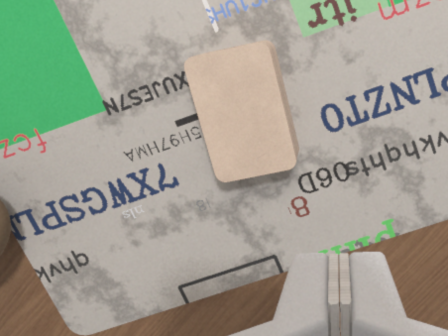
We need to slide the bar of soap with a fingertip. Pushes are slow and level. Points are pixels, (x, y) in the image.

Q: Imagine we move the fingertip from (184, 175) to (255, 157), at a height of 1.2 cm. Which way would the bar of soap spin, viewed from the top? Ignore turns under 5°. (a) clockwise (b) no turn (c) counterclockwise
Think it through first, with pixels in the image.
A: In the image, it goes mostly right.
The center of mass is at (245, 110).
The push's line passes below the center of mass.
Pushing right, below the center of mass, turns it counterclockwise.
Answer: c
